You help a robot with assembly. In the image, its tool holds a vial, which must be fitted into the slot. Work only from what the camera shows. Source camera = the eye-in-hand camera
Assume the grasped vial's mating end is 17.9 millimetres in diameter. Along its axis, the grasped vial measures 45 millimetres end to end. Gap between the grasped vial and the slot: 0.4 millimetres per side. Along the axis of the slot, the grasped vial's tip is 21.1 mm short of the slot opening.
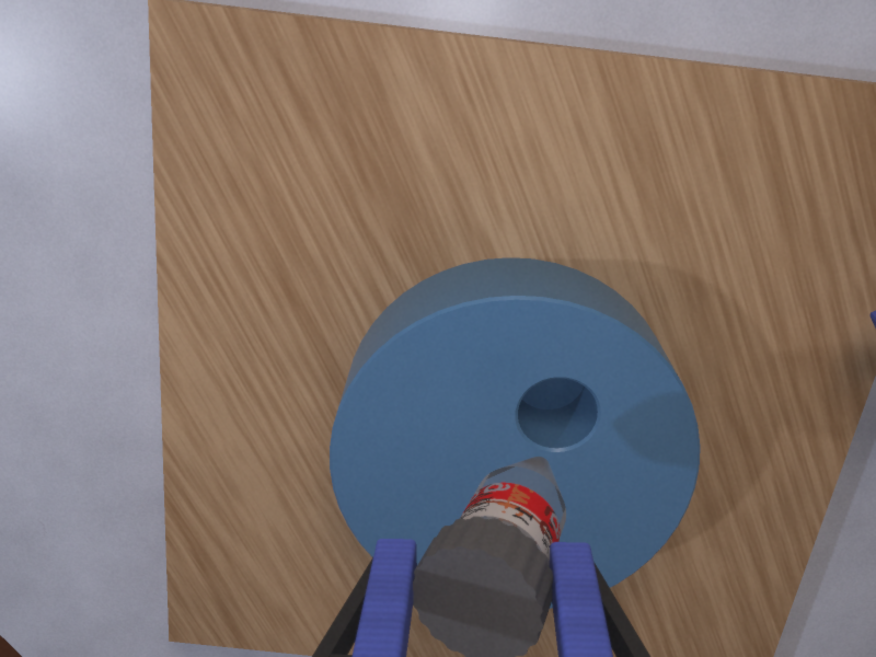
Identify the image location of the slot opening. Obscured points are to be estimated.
(557, 415)
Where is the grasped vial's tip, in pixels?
(539, 465)
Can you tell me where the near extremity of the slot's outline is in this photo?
(551, 380)
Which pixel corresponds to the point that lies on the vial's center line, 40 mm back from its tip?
(484, 585)
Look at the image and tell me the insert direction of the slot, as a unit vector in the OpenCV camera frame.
[0.02, -0.39, 0.92]
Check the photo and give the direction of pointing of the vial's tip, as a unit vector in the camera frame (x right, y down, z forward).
[0.34, -0.35, 0.88]
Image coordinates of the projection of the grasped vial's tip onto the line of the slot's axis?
(569, 464)
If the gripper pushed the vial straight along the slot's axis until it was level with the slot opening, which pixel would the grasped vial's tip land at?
(531, 416)
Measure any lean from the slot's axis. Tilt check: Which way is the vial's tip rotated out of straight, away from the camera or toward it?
The tip is rotated 5° away from the camera.
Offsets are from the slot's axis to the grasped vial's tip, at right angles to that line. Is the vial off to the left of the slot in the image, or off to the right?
It's off to the left.
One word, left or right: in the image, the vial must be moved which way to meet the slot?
right
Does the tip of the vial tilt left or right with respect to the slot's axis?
Right
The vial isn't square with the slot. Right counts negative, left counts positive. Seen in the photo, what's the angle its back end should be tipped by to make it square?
-18°
